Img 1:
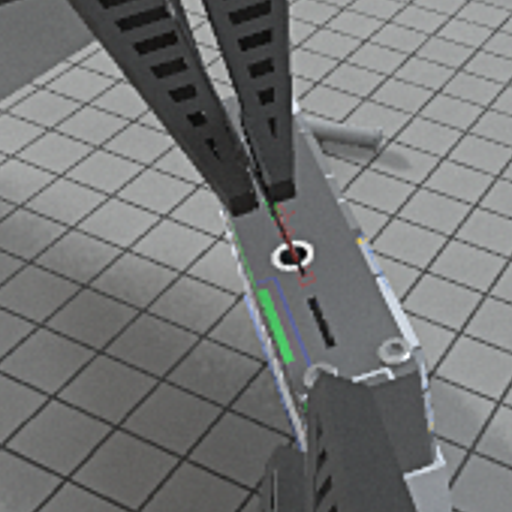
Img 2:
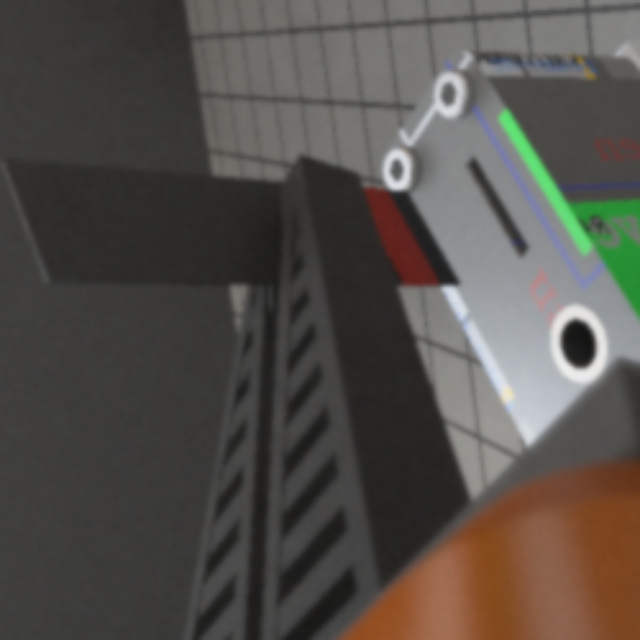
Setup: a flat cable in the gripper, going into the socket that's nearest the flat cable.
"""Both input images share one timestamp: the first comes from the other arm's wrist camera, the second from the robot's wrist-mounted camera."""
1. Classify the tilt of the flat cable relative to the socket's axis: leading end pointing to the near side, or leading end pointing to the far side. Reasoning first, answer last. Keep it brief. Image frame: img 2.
Leading end at (431, 237)
50 mm back along its center line: (89, 222)
If it were straight, that would be at (55, 263)
The difference has a component of 29.4 px to the near side
At about 3.89 px/mm, that's 29.4 / 3.89 = 7.6 mm
Its tail end leans asin(7.6 / 50) = 9° that way, so its leading end points to the far side
Answer: far side
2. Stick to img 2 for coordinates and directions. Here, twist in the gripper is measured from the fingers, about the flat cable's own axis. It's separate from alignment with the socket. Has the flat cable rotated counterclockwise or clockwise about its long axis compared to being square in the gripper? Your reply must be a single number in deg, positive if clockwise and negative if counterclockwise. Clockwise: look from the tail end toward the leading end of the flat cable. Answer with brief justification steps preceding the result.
Across its leading end, its midline runs from (405, 192) to (459, 285)
Square in the fingers, that would run from (405, 192) to (459, 285)
So it's rolled about 0°
Answer: 0
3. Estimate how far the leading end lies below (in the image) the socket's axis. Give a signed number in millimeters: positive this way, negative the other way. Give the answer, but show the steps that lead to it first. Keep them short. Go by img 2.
Leading end at (431, 237), socket at (496, 205)
Gap along the axis ≈ 15.0 mm
Pushed straight in, it lands at (520, 231)
Its miss has a component of 27.2 px toward the bottom of the picture
Scale that way ≈ 7.5 px/mm
Offset = 27.2 / 7.5 = 3.6 mm
Answer: 3.6
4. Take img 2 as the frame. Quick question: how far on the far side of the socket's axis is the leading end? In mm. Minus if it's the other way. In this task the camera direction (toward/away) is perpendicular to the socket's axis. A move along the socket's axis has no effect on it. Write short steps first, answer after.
Img 2: leading end at (431, 237), socket at (496, 205)
Img 1: leading end at (294, 253), socket at (320, 321)
Let g be the gap along the axis, d the offset away from img 2's camera, and s the offset downward in img 2
s ≈ 3.6 mm
In img 2 it looks 8.2 mm out along the axis: 0.74 g + 0.67 d - 0.01 s = 8.2
In img 1 it looks 14.4 mm out along the axis: 0.72 g - 0.35 d + 0.6 s = 14.4
Solving: g = 14.9 mm, d = -4.2 mm
Answer: -4.2
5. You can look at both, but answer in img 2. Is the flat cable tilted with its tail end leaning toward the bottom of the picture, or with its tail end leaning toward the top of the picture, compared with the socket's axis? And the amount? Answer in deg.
up, 4°
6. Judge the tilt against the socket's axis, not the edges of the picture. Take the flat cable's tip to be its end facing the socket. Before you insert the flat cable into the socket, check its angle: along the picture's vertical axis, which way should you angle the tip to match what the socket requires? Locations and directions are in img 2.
Up
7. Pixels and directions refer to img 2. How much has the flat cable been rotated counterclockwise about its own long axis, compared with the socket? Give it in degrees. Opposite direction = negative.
0
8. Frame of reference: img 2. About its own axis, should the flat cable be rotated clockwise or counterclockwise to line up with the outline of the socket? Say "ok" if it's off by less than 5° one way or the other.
ok
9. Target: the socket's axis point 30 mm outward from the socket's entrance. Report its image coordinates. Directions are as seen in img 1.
(293, 208)
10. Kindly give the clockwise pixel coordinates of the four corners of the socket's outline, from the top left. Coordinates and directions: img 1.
(306, 298), (314, 295), (335, 345), (327, 347)
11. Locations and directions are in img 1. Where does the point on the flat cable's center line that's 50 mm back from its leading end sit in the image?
(187, 38)
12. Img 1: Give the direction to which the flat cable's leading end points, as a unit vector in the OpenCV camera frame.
[0.34, 0.56, 0.76]
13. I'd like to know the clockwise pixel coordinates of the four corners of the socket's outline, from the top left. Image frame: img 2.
(473, 156), (527, 248), (520, 256), (466, 165)
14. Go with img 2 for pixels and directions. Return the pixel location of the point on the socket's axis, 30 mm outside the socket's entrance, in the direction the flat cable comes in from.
(311, 215)
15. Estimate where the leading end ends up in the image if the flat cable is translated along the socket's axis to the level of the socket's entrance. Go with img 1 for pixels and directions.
(308, 306)
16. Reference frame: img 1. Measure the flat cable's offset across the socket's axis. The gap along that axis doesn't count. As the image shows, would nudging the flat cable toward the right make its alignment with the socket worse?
No
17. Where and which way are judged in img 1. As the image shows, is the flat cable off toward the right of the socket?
No
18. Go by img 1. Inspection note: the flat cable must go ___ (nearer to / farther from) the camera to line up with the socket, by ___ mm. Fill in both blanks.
Nearer to, 5.3 mm
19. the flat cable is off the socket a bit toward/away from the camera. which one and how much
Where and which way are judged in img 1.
away, 5.3 mm
